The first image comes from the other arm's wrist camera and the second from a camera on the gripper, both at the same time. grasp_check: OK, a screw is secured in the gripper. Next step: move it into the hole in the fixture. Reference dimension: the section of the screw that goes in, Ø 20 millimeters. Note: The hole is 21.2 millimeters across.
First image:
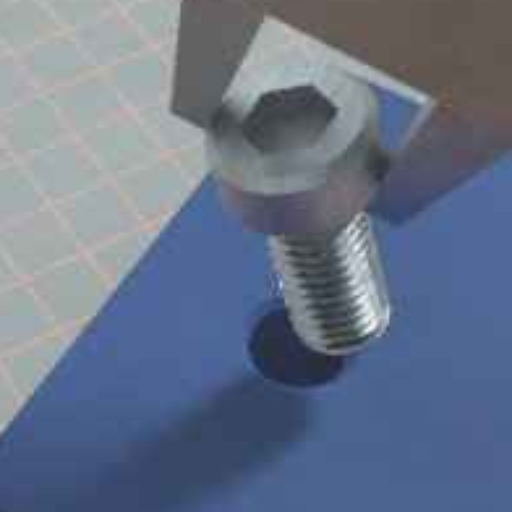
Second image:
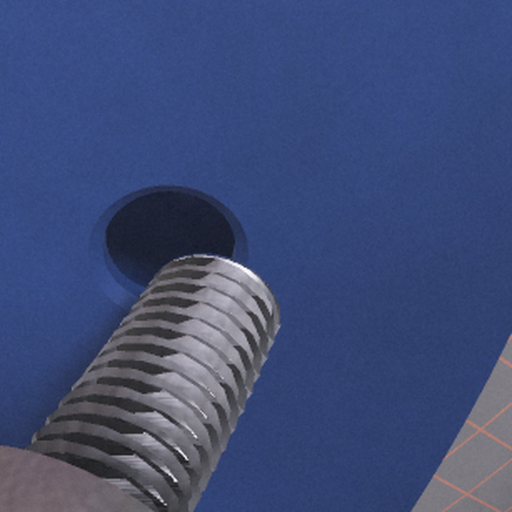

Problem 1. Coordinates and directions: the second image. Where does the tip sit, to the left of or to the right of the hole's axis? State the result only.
Right

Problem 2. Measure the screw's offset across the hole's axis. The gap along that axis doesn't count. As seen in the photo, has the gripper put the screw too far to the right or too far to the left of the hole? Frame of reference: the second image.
It has put it too far to the right.

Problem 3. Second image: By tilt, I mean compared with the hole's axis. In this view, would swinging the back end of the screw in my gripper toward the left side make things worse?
Yes

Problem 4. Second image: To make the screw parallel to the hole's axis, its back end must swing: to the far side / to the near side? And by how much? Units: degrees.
5° to the near side

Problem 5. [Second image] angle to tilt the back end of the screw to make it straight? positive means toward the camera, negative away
+5°
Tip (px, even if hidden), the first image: (341, 318)
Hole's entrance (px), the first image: (298, 342)
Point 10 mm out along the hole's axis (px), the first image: (305, 313)
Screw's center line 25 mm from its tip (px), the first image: (320, 240)
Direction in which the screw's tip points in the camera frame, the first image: [0.31, 0.56, 0.77]
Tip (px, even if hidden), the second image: (214, 306)
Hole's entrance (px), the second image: (167, 256)
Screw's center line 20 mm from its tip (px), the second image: (161, 398)
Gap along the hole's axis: 13 mm
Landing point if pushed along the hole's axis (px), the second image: (216, 260)
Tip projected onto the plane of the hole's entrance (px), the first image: (332, 355)

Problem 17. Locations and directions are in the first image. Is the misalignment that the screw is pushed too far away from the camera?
No

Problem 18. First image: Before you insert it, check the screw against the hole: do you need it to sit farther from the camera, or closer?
Farther
